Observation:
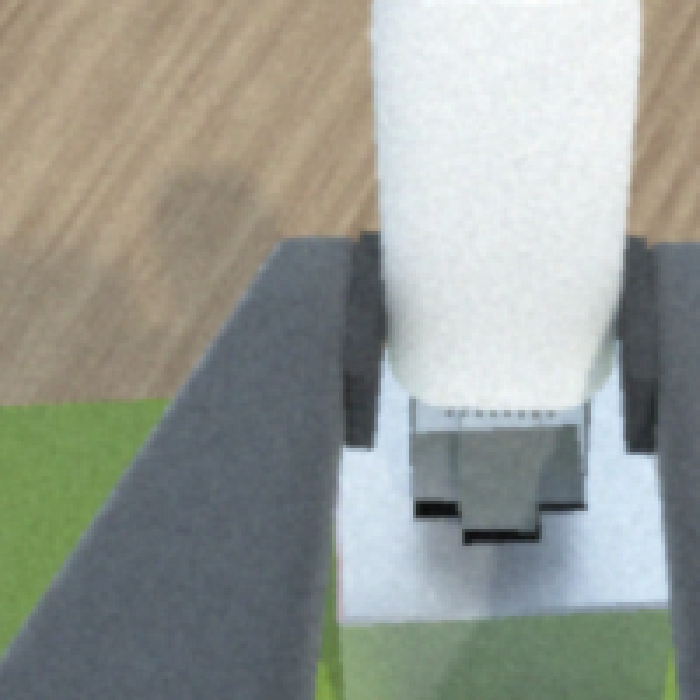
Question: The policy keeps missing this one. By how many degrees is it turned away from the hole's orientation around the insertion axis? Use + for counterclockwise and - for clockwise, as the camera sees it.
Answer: -5°
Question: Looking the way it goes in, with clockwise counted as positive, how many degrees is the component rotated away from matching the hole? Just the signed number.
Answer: +5
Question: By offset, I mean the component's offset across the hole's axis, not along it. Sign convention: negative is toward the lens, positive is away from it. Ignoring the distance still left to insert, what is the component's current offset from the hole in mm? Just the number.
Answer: -2.2
